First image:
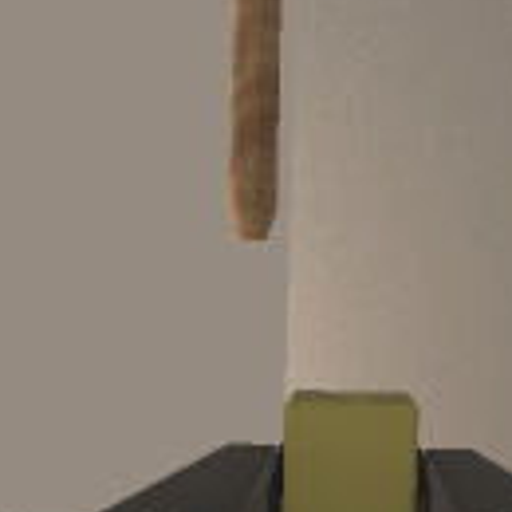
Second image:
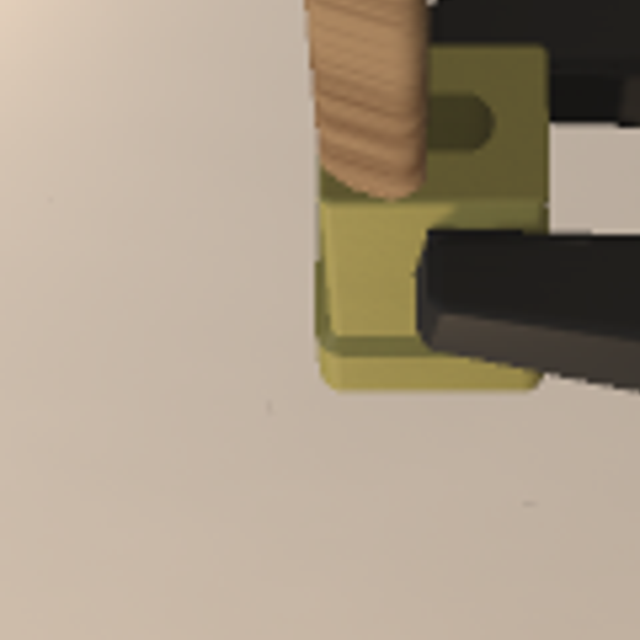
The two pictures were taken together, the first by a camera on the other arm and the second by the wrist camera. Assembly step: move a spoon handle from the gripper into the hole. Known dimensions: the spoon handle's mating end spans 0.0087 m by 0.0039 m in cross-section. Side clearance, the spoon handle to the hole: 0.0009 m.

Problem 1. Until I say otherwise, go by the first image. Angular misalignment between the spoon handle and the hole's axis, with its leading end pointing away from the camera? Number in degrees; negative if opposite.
0.0
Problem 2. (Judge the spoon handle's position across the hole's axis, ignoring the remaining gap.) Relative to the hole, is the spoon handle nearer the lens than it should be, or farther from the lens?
Farther
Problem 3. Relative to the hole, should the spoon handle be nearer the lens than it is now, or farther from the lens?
Nearer
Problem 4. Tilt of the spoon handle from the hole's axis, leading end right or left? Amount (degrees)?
0.0°
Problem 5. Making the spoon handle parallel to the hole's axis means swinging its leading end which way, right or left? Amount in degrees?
0.0°
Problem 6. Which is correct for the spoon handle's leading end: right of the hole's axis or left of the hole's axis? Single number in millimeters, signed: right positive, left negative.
-12
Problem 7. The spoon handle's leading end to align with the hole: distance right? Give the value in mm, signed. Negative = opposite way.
12
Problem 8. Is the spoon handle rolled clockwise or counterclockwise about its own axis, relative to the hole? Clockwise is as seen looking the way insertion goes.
Clockwise
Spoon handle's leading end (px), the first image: (252, 240)
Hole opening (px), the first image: (351, 397)
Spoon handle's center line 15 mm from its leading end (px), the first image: (254, 117)
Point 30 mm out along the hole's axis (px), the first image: (357, 140)
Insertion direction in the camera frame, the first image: [-0.02, 0.99, 0.14]
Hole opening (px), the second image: (433, 122)
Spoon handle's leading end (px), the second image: (373, 180)
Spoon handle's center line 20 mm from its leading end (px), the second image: (369, 81)
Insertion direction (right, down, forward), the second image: [0.00, 0.27, 0.96]
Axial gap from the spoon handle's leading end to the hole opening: 18 mm
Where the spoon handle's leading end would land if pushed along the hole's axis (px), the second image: (377, 258)
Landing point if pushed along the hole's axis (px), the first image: (249, 392)
